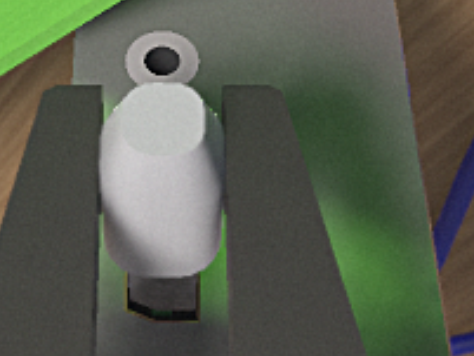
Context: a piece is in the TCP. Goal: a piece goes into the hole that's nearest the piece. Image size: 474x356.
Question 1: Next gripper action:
It's lined up and straight, so slide it straight in.
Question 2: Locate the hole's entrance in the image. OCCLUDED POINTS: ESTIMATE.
(162,284)
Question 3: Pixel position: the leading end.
(162,277)
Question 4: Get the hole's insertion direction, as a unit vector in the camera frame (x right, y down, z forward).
[0.00, 0.71, 0.70]
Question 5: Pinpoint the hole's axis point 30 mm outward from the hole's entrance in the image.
(162,136)
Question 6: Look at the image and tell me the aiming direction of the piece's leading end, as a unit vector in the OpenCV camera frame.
[0.00, 0.71, 0.70]
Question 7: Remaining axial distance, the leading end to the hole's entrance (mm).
1.1 mm
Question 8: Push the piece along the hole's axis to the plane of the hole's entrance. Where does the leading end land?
(162,282)
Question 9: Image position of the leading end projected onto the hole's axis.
(162,279)
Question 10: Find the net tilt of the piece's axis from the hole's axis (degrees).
0
